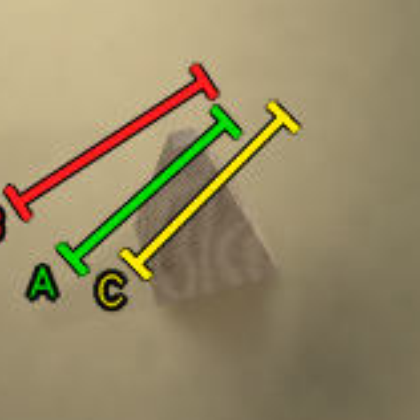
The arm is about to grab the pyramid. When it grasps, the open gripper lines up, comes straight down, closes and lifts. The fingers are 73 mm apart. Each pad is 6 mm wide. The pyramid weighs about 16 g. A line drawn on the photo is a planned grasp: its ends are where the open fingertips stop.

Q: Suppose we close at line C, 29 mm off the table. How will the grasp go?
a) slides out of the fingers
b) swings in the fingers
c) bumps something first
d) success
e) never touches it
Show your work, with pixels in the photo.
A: Open fingertips: [136, 264] and [283, 117]
Way in: clear.
The fingers overlap it by 14 mm from their tips.
They meet a corner or a slope.
That's too steep for friction to hold.
Answer: a
